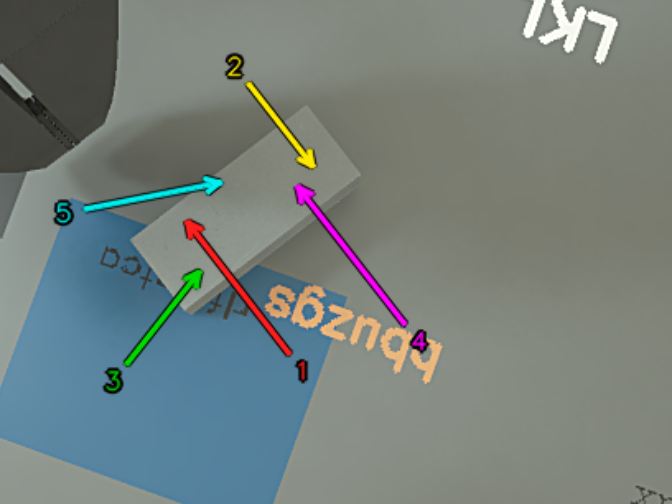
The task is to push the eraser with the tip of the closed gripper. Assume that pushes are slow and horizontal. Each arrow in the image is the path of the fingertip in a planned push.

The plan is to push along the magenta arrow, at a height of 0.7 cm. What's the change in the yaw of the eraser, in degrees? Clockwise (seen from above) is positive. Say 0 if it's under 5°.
-13
